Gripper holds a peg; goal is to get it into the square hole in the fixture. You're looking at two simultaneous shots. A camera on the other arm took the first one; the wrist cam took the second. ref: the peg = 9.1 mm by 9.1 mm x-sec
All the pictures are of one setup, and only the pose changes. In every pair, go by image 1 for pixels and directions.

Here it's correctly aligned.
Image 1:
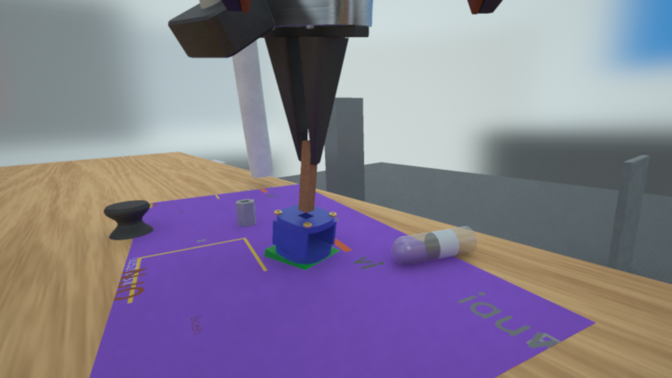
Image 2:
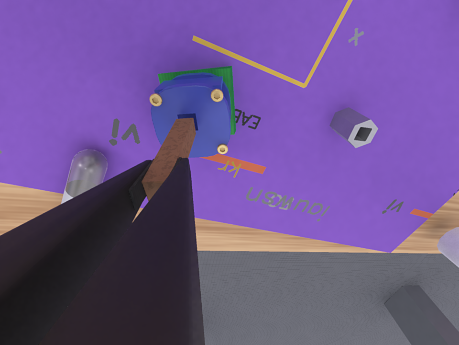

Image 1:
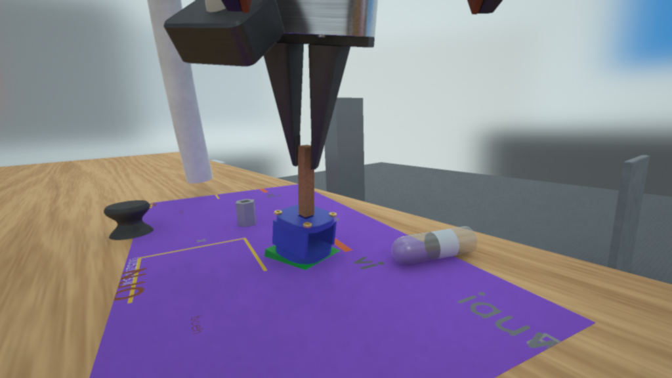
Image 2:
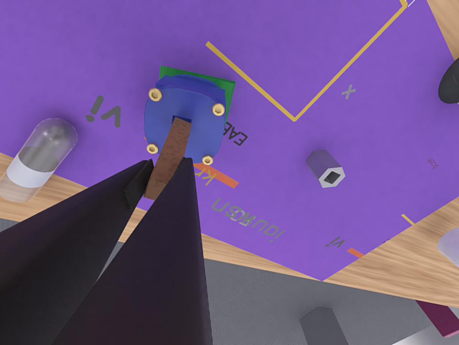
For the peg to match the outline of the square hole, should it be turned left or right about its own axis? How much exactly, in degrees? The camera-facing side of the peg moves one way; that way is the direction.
12° right

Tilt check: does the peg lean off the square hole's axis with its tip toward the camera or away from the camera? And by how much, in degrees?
1° toward

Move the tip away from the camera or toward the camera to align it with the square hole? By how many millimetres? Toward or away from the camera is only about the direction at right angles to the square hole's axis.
0.4 mm toward

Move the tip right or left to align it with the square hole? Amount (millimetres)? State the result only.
0.3 mm left

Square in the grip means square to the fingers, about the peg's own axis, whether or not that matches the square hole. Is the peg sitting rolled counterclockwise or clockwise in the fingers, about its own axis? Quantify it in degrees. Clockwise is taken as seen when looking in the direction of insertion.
30° clockwise

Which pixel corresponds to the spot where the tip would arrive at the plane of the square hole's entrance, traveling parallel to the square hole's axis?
(306, 215)

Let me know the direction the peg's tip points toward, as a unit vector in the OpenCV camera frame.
[-0.02, 0.96, 0.29]
